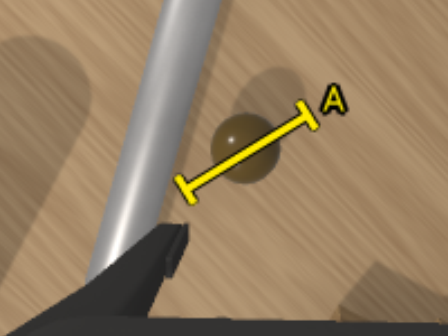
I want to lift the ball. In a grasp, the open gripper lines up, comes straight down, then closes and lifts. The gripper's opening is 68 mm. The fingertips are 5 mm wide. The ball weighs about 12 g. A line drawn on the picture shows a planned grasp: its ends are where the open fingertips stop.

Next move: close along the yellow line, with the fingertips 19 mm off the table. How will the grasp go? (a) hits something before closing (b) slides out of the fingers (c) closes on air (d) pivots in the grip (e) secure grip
e
